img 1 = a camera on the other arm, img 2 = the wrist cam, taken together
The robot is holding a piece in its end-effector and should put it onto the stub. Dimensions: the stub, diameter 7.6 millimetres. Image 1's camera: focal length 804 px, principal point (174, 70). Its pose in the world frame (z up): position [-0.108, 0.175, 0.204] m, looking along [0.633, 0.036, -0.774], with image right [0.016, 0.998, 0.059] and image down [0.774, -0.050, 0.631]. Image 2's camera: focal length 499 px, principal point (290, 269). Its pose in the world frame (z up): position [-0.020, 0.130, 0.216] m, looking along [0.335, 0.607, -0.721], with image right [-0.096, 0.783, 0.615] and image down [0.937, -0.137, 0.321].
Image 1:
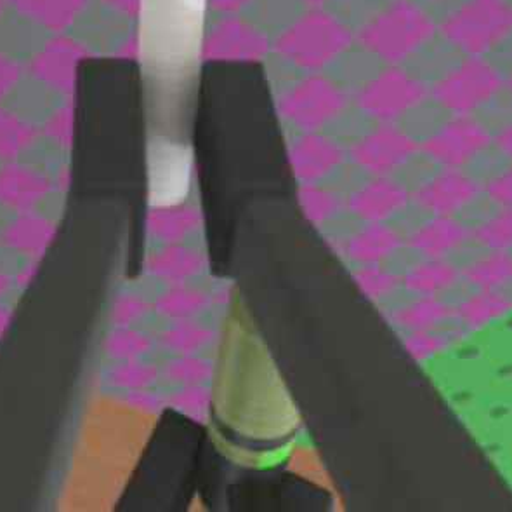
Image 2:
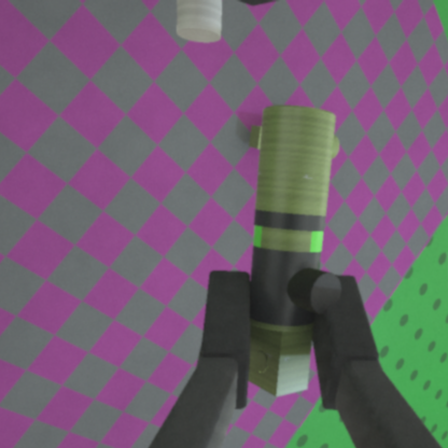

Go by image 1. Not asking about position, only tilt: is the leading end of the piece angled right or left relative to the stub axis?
Right
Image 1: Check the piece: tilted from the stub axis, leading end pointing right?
Yes
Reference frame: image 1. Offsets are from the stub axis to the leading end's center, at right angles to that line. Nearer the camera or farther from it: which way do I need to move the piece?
Farther from it.
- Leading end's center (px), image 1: (277, 305)
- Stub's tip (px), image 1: (159, 188)
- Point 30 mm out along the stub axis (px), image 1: (148, 348)
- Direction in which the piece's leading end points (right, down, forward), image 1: [0.10, -0.86, -0.49]
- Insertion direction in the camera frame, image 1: [0.07, -0.88, -0.48]
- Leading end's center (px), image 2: (299, 112)
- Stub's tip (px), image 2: (198, 35)
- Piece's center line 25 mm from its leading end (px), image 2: (287, 247)
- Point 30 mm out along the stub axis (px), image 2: (194, 207)
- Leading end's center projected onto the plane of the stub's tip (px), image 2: (303, 46)
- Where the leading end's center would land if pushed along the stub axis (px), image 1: (288, 237)
